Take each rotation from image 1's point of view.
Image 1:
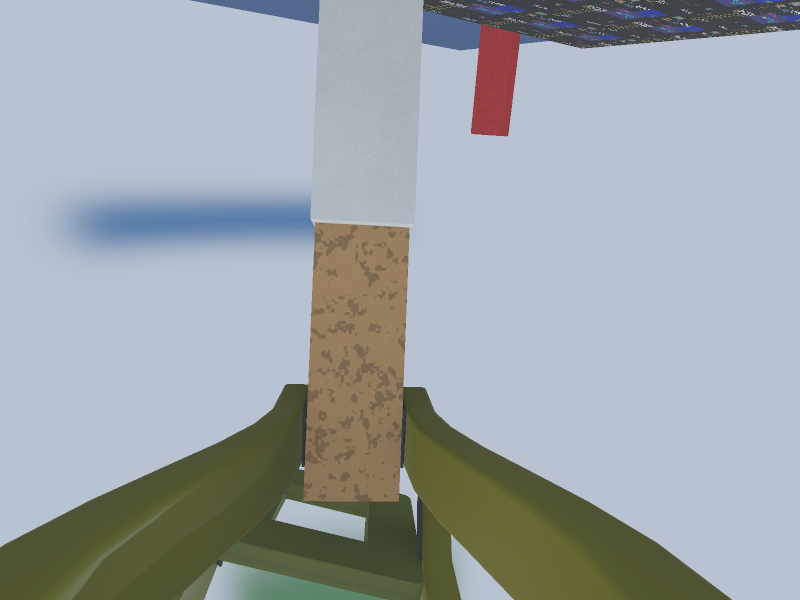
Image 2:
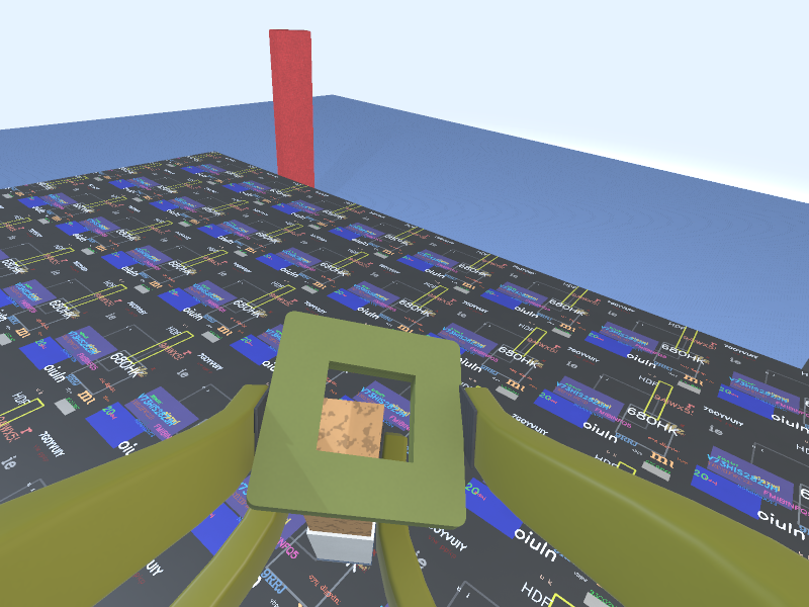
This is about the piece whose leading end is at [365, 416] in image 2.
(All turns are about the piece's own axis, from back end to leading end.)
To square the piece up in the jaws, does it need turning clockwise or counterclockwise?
Clockwise
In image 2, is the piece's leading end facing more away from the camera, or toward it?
Away
